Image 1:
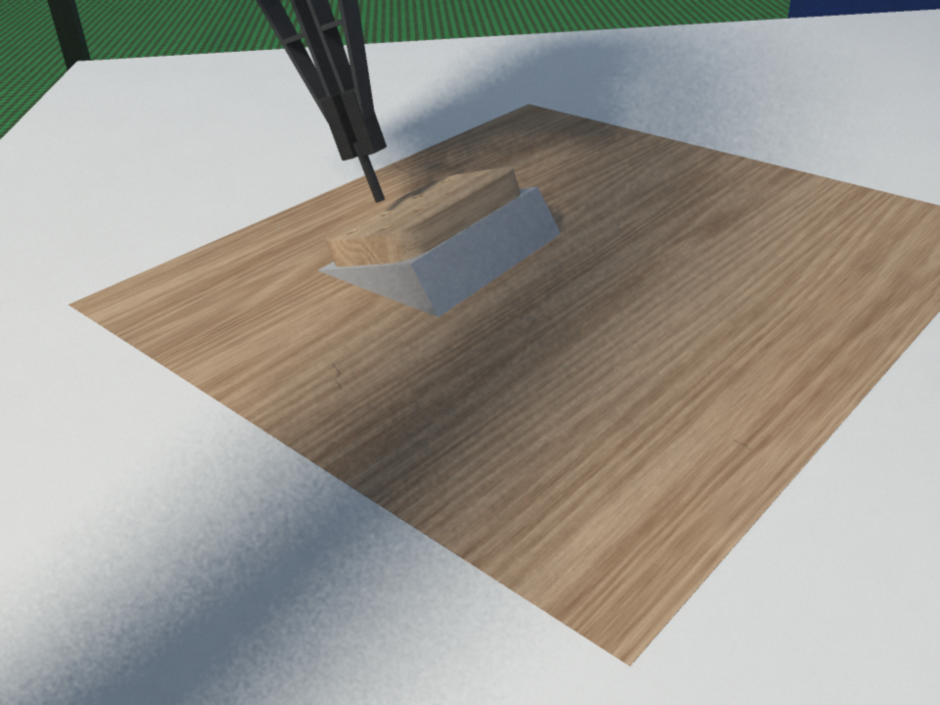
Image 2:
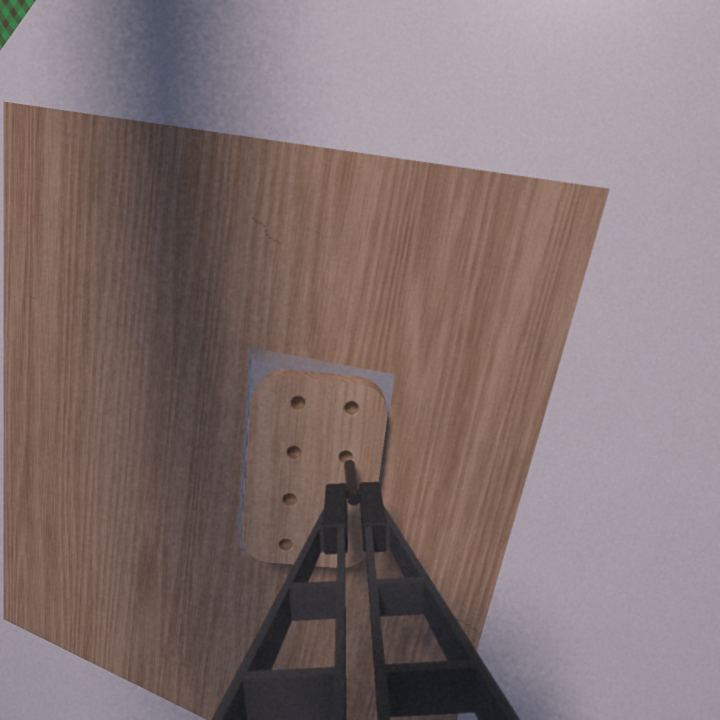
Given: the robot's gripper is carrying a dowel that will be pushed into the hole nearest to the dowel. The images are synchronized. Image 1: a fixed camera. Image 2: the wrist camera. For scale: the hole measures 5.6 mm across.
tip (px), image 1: (380, 200)
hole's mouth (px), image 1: (386, 213)
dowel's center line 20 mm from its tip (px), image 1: (363, 157)
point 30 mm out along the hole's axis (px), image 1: (362, 146)
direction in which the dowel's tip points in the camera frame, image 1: [0.33, 0.89, 0.31]
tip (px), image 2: (349, 465)
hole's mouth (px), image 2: (345, 457)
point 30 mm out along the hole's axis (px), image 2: (346, 494)
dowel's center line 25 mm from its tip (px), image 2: (353, 497)
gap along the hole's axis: 0.6 cm
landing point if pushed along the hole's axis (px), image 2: (349, 458)
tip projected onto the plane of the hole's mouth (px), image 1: (384, 213)
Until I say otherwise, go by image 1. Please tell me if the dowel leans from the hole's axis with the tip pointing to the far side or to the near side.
near side
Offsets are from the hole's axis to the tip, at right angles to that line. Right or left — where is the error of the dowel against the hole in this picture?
Left
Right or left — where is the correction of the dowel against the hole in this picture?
Right
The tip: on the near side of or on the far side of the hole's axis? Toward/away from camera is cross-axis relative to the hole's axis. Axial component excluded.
far side
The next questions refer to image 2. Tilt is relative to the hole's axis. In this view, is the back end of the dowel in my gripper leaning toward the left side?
No
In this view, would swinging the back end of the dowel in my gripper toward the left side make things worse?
No
